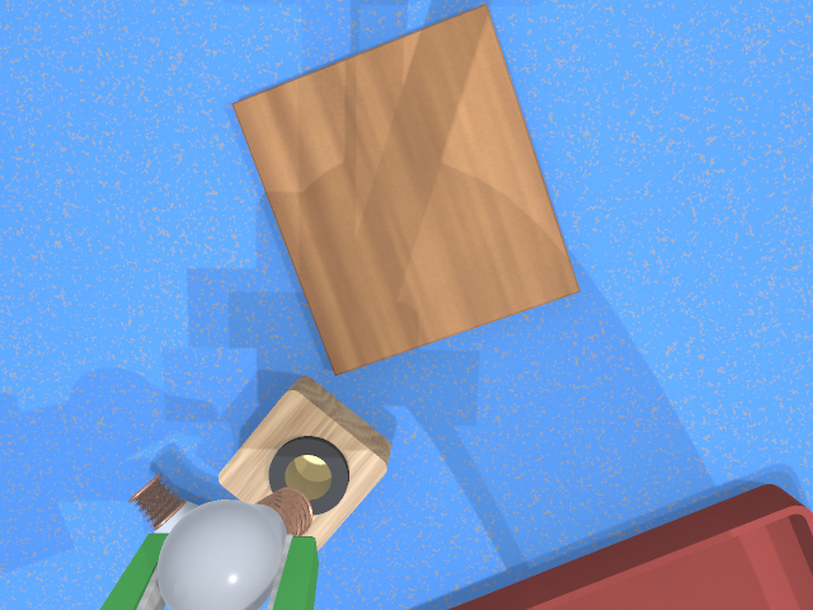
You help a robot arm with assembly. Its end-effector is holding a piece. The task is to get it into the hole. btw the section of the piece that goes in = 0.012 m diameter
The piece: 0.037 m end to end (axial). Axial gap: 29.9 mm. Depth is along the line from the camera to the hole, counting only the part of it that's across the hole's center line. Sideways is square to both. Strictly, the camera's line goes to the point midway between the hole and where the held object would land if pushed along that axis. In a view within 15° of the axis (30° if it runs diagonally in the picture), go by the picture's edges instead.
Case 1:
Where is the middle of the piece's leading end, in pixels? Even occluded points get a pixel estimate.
(291, 511)

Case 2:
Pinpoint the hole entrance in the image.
(308, 477)

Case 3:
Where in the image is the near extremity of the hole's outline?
(318, 457)

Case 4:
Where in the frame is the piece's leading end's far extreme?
(281, 531)

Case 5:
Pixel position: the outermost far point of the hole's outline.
(298, 497)

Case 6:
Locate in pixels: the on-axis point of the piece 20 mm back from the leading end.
(239, 548)

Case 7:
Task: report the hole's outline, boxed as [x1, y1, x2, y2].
[285, 455, 331, 499]

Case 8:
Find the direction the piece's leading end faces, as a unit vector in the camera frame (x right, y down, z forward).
[0.33, -0.04, 0.94]

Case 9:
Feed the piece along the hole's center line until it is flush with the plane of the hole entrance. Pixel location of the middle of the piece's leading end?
(316, 461)

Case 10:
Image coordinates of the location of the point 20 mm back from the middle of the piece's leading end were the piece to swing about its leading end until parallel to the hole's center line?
(267, 559)

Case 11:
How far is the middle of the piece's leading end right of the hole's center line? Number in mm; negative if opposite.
0.0

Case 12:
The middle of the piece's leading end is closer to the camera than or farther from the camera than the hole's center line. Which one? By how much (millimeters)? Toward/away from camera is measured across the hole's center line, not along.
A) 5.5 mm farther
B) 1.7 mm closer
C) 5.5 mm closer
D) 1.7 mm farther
C

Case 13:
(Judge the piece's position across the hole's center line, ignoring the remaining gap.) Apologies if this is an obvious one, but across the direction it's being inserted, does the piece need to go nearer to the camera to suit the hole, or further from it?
further
